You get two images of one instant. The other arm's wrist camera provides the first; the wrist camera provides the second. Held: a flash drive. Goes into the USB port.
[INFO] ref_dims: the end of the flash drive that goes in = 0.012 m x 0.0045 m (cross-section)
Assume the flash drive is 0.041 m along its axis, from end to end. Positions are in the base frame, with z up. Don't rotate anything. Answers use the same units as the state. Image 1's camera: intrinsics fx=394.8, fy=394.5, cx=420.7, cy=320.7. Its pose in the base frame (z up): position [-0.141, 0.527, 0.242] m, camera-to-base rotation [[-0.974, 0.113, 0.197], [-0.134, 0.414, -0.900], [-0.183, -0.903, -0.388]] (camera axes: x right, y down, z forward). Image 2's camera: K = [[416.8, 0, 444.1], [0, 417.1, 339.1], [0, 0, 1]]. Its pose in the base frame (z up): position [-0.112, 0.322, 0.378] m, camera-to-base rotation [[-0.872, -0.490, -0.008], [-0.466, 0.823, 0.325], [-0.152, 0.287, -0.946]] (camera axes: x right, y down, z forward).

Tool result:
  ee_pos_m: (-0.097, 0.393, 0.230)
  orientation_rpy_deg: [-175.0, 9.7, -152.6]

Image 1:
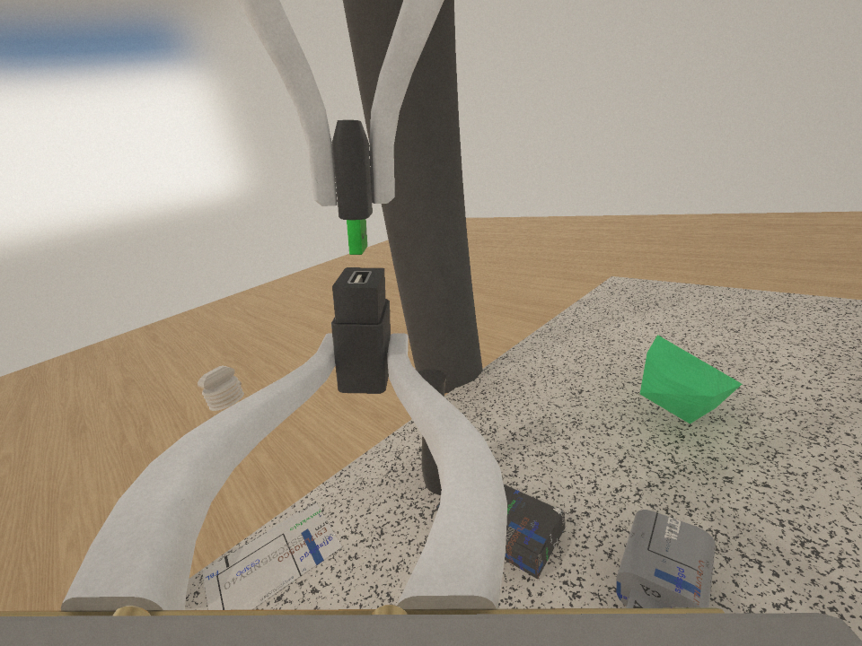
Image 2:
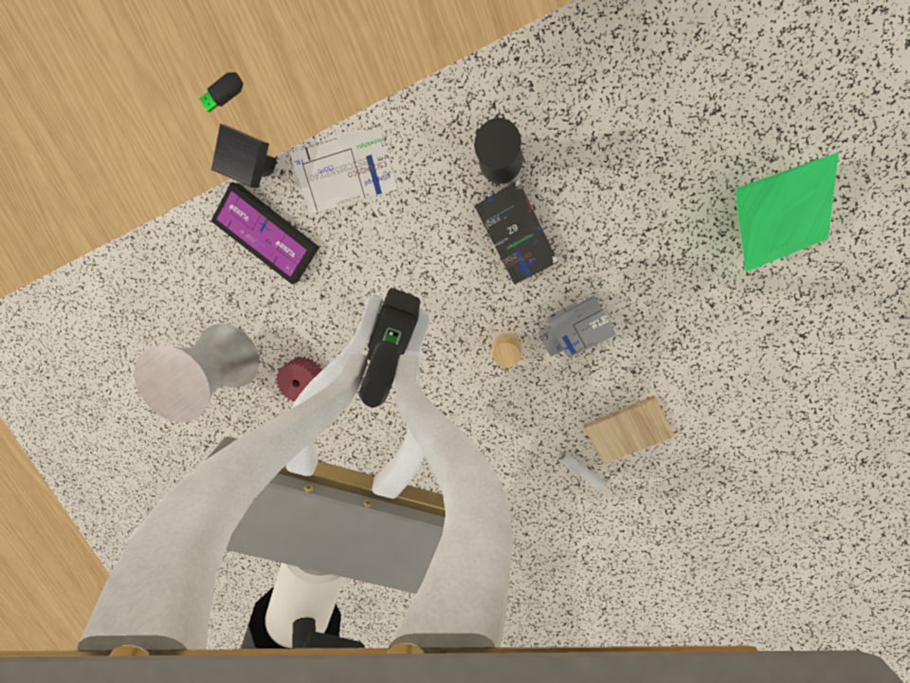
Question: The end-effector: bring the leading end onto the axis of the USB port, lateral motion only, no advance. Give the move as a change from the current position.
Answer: (0.000, 0.002, 0.000)

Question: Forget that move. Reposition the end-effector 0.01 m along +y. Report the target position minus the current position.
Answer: (0.000, 0.010, 0.000)

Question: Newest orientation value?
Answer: [-175.0, 9.7, -152.6]
